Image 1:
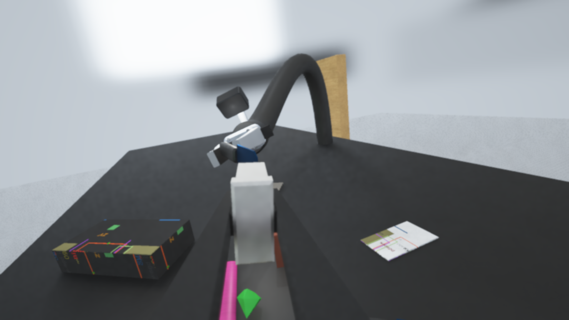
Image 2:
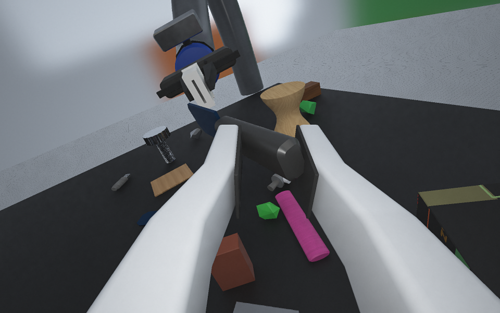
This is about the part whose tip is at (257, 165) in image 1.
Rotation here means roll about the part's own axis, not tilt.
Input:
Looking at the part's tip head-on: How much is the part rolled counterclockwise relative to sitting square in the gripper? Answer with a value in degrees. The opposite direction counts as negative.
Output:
-28.4
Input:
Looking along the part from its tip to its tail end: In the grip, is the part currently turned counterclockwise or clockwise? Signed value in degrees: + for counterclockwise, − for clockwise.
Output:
-28.4
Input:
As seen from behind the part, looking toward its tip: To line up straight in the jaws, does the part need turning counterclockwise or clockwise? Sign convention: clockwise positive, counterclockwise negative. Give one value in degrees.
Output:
28.4
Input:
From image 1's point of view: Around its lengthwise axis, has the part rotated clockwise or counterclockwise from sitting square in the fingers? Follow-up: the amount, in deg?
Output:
28.4° clockwise
